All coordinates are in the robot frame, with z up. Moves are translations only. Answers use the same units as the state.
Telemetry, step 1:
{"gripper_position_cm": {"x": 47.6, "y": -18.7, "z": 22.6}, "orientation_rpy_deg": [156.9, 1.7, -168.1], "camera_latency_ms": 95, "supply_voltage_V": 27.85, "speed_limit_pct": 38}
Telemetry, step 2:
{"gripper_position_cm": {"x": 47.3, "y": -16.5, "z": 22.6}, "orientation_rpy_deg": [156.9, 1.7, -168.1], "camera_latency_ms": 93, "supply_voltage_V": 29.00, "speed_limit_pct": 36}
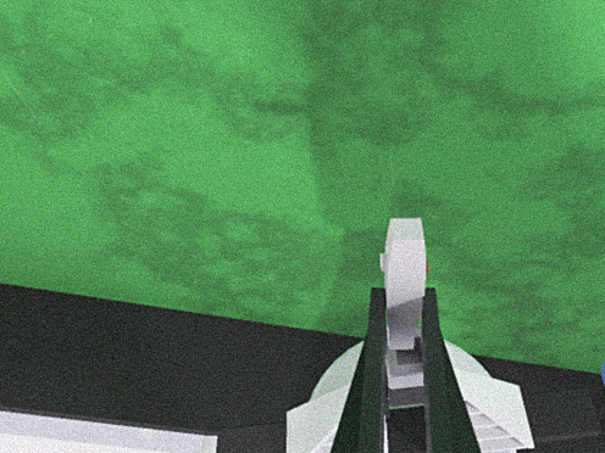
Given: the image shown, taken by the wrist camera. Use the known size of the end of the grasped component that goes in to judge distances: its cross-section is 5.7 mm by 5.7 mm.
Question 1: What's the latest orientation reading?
[156.9, 1.7, -168.1]
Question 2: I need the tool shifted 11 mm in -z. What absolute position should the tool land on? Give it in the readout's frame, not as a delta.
{"x": 47.3, "y": -16.5, "z": 21.5}
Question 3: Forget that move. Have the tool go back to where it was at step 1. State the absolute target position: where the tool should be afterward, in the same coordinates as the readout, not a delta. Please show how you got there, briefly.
Now at {"x": 47.3, "y": -16.5, "z": 22.6}
Move by {"x": 0.3, "y": -2.2, "z": 0.0}
x: 47.3 + 0.3 = 47.6
y: -16.5 - 2.2 = -18.7
z: 22.6 + 0.0 = 22.6
Final answer: {"x": 47.6, "y": -18.7, "z": 22.6}
